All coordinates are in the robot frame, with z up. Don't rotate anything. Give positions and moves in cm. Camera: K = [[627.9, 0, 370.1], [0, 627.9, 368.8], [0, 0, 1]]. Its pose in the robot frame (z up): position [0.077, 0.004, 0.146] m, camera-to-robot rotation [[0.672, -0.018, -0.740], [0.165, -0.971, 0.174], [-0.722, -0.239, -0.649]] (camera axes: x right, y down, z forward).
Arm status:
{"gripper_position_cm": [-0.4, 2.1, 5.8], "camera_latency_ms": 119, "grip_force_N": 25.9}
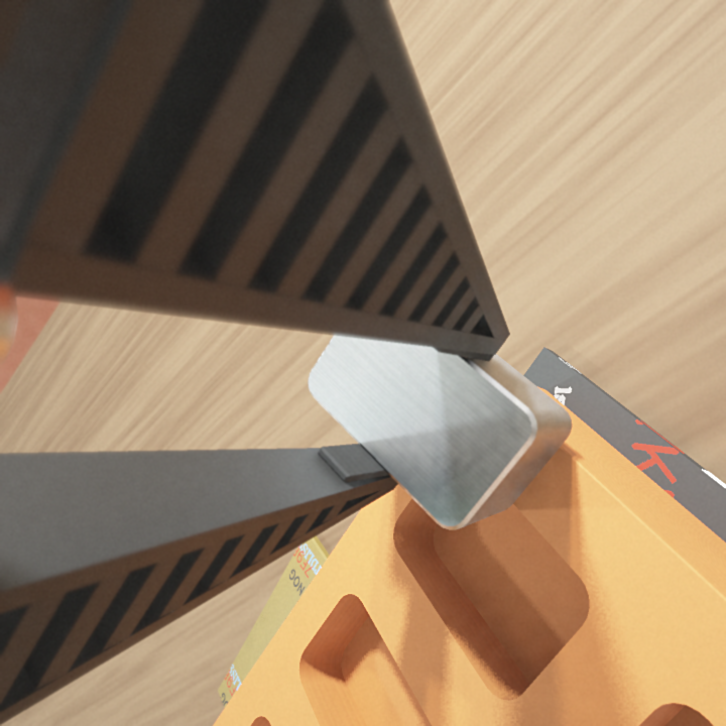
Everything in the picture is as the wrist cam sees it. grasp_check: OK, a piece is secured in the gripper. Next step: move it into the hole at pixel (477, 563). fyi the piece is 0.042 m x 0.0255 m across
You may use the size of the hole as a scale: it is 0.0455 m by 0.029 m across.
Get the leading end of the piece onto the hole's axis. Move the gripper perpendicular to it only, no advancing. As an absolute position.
[0.0, -1.0, 5.8]
